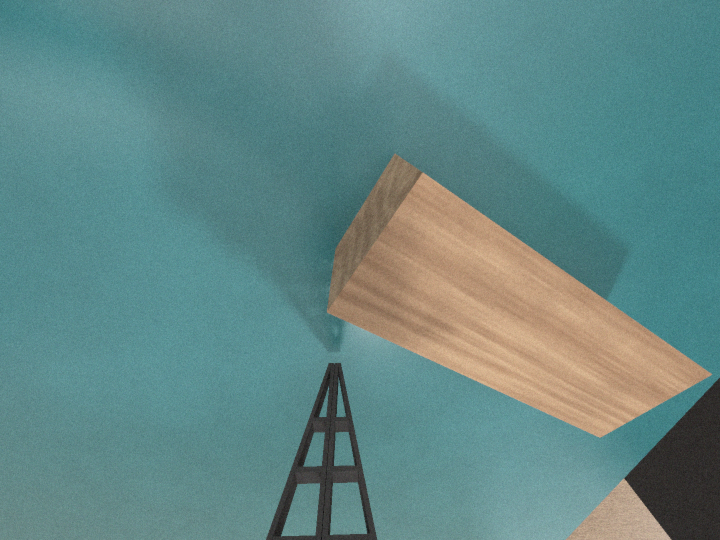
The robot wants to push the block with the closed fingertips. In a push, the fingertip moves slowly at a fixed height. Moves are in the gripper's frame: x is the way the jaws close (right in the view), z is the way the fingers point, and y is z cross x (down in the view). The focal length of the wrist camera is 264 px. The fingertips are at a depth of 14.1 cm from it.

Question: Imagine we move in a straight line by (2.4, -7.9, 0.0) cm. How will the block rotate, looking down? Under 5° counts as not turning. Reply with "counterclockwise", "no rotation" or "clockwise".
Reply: clockwise
